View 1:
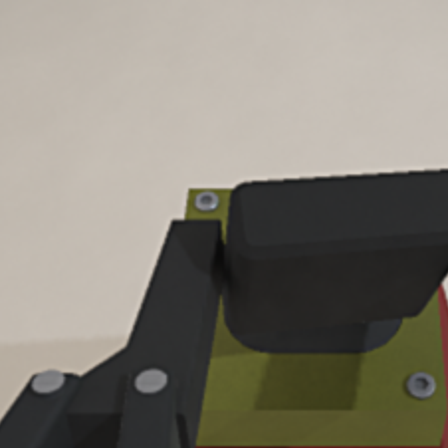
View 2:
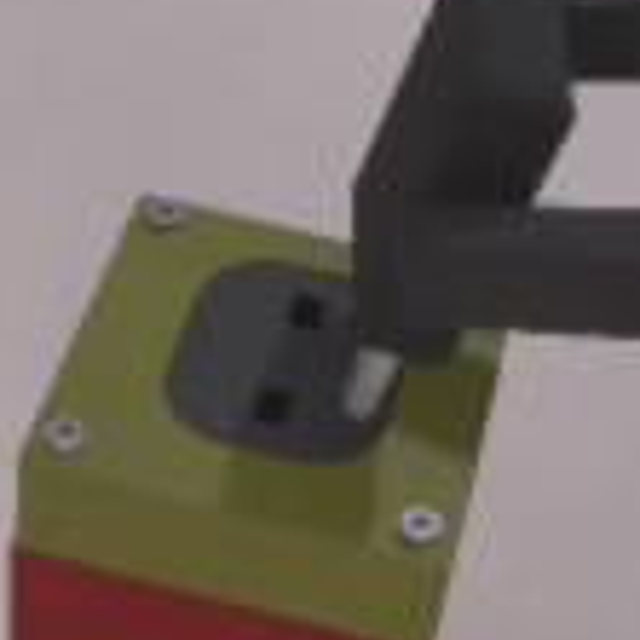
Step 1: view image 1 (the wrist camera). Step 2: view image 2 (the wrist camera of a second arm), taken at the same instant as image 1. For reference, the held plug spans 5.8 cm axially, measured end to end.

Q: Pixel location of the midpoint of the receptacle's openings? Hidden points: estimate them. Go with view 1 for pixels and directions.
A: [314, 290]
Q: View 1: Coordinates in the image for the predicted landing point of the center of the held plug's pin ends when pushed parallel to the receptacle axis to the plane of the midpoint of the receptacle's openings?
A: [313, 325]
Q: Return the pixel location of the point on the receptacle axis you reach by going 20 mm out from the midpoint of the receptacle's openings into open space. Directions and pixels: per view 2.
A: [307, 254]
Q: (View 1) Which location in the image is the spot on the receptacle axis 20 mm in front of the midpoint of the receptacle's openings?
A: [312, 241]
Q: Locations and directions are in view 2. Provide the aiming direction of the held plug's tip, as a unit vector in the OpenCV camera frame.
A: [-0.32, 0.67, 0.67]
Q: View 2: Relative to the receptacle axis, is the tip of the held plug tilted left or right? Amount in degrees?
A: 12° left
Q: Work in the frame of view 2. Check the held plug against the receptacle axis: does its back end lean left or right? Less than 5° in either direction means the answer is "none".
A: Right
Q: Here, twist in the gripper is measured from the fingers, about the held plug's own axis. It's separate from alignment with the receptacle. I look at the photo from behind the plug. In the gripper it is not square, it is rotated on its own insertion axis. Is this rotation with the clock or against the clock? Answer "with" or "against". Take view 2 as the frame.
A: against
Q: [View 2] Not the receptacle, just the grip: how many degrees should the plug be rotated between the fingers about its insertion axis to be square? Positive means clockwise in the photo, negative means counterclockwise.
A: 9°
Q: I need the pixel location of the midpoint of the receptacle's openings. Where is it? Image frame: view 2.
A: [290, 357]
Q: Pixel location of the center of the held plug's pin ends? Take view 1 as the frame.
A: [313, 320]
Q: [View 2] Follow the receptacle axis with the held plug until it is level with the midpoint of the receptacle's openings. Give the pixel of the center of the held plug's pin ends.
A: [352, 373]
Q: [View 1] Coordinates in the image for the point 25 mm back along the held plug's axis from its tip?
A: [329, 279]
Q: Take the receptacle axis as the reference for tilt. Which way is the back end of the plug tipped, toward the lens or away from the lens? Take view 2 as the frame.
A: Away from the lens
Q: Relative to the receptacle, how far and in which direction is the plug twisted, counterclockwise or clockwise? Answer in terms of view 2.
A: It's twisted 10° counterclockwise.
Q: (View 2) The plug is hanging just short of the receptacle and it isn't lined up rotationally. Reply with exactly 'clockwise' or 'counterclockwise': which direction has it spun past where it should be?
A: counterclockwise
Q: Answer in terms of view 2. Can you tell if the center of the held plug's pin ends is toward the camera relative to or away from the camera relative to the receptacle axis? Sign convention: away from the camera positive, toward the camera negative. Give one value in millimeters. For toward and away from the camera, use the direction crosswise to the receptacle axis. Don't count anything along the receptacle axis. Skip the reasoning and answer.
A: -1.1
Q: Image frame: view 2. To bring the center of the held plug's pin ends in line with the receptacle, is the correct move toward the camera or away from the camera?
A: Away
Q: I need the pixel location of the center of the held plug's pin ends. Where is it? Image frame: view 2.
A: [355, 360]
